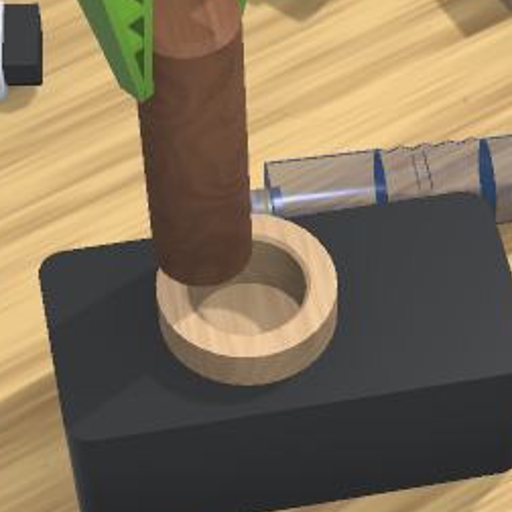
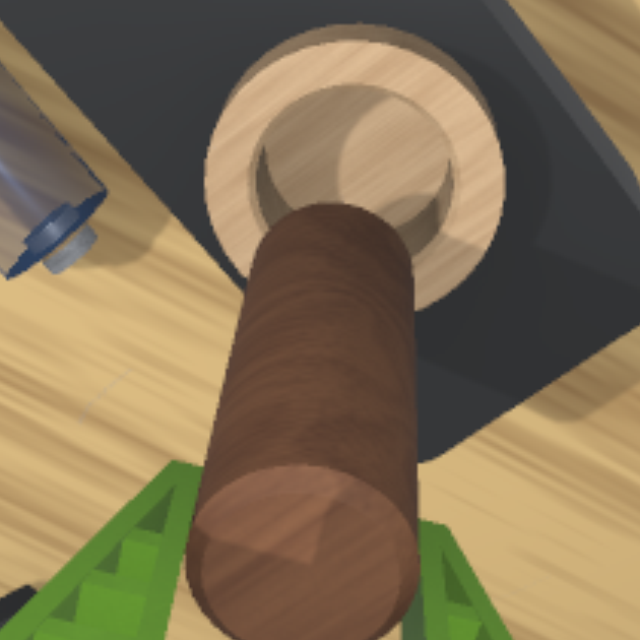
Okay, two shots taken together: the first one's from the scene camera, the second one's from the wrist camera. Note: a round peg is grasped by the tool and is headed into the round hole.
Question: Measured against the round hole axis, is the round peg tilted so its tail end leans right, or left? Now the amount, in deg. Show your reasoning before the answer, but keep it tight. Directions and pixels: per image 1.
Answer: Tip at [203, 252]
50 mm back along its center line: [192, 108]
If it were straight, that would be at [192, 108]
The difference has a component of 0.0 px left
At about 4.52 px/mm, that's 0.0 / 4.52 = 0.0 mm
Its tail end leans asin(0.0 / 50) = 0° that way
Answer: 0 deg
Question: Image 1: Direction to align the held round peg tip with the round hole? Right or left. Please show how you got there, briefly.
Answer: Tip at [203, 252], round hole at [246, 283]
Gap along the axis ≈ 0.5 mm
Pushed straight in, it lands at [203, 254]
Its miss has a component of 41.2 px left
Scale that way ≈ 4.14 px/mm
Offset = 41.2 / 4.14 = 10.0 mm
Answer: Right
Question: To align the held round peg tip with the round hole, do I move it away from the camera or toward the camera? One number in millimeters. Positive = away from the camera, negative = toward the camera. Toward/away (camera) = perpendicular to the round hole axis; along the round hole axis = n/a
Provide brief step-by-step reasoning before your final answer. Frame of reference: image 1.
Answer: Image 1: tip at [203, 252], round hole at [246, 283]
Image 2: tip at [332, 273], round hole at [354, 186]
Let g be the gap along the axis, d the offset away from image 1's camera, and s the offset to the right in image 1
s ≈ -10.0 mm
In image 1 it looks 7.8 mm out along the axis: 0.62 g + 0.79 d + 0.01 s = 7.8
In image 2 it looks -2.1 mm across the axis (right is positive): -0.81 d - 0.59 s = -2.1
Solving: g = 0.2 mm, d = 9.9 mm
Answer: -9.9
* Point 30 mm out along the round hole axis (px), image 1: [242, 201]
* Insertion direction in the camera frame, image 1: [-0.03, 0.50, 0.87]
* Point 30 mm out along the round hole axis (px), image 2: [347, 263]
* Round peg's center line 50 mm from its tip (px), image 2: [315, 435]
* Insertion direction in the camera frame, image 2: [0.01, -0.52, 0.85]
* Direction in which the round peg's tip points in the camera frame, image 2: [0.01, -0.52, 0.85]
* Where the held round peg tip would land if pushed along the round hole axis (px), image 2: [332, 272]
